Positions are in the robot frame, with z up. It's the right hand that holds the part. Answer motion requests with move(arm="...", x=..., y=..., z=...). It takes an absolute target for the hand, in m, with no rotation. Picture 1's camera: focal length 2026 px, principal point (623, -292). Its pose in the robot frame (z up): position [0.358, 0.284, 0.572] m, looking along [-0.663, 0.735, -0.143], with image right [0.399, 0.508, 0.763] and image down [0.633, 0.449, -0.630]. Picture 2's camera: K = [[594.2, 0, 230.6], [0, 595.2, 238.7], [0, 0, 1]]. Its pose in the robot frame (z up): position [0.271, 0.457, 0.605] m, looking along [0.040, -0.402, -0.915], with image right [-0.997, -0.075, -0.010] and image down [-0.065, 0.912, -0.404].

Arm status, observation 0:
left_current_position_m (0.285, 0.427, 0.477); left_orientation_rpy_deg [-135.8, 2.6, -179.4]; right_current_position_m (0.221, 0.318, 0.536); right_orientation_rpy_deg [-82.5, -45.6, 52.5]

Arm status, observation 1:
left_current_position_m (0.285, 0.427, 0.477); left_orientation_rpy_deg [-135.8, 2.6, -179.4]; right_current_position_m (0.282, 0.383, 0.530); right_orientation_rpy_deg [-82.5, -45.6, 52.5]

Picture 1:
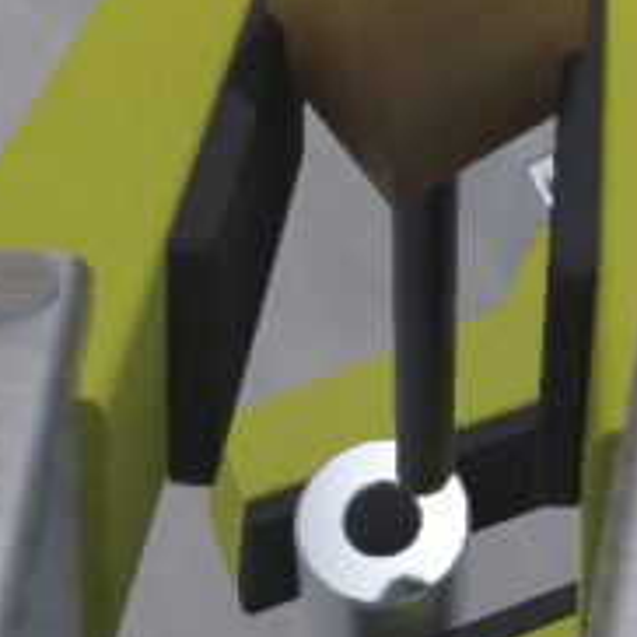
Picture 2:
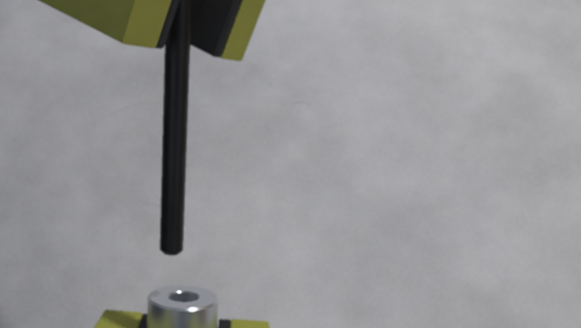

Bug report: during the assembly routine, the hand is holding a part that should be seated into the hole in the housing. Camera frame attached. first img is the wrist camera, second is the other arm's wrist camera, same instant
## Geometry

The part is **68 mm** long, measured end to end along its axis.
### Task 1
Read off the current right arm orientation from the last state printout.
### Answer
[-82.5, -45.6, 52.5]
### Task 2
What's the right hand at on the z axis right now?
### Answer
0.530 m
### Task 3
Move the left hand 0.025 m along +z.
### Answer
move(arm="left", x=0.285, y=0.427, z=0.502)
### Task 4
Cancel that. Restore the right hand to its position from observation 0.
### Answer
move(arm="right", x=0.221, y=0.318, z=0.536)
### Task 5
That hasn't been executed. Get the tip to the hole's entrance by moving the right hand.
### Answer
move(arm="right", x=0.280, y=0.389, z=0.522)
